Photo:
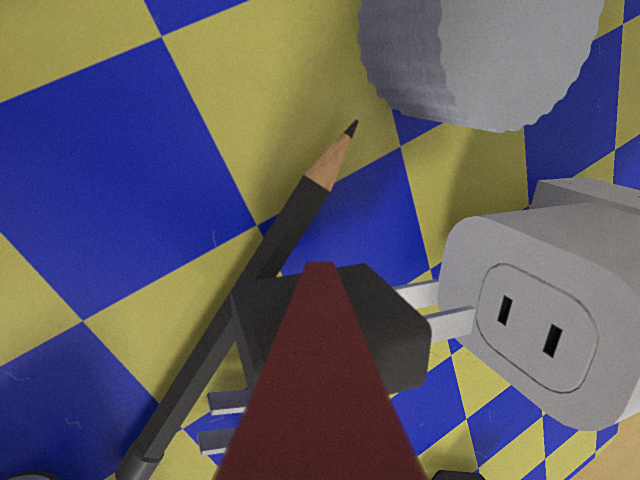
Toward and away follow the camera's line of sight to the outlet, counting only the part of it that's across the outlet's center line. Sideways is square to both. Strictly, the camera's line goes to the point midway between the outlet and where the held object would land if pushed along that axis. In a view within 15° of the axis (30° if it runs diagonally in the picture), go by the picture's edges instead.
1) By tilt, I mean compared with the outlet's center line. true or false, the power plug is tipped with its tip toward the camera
true
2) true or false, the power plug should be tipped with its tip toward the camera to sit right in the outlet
false
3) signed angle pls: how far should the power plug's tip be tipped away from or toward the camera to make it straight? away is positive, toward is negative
+6°
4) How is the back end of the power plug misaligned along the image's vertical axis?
Tilted up
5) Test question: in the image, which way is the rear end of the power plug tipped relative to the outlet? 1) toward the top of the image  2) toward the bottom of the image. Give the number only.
1
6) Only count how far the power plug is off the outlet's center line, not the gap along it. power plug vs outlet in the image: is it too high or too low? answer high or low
high
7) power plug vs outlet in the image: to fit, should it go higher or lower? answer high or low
low
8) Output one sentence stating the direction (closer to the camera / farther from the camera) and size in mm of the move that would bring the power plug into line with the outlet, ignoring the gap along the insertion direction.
Move it 4.3 mm closer to the camera.
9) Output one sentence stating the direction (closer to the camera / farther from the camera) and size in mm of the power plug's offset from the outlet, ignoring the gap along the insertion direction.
The power plug is 4.3 mm farther from the camera.
